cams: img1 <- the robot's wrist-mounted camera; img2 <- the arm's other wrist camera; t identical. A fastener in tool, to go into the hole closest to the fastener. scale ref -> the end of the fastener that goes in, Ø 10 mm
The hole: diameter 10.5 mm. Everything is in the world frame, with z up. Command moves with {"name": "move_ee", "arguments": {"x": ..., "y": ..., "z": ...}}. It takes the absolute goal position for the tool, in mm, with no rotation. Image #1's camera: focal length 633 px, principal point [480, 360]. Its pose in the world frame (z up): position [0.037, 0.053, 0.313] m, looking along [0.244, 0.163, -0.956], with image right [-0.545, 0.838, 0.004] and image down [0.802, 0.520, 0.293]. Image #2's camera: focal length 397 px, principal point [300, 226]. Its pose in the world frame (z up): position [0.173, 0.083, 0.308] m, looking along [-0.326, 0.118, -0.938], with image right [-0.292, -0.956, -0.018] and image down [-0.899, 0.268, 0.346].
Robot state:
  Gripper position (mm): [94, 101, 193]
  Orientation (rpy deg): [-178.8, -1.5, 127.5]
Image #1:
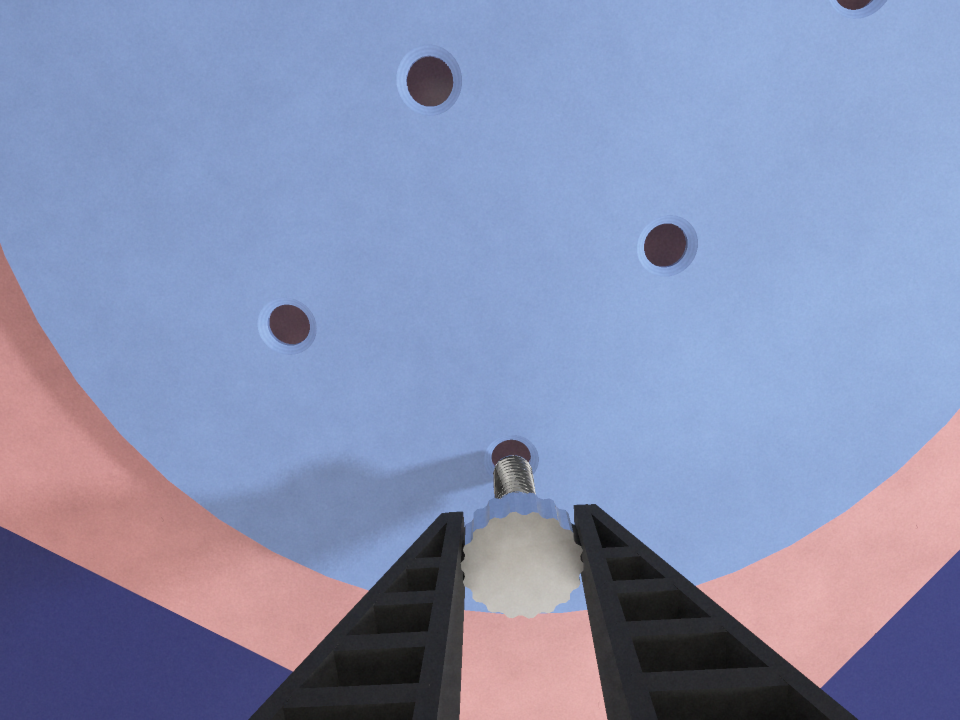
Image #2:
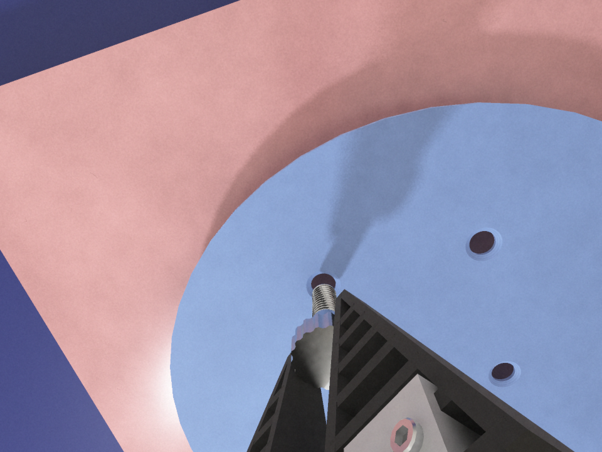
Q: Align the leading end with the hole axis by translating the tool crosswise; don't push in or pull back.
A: {"name": "move_ee", "arguments": {"x": 94, "y": 101, "z": 193}}
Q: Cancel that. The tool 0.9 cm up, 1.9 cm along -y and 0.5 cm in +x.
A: {"name": "move_ee", "arguments": {"x": 99, "y": 82, "z": 202}}
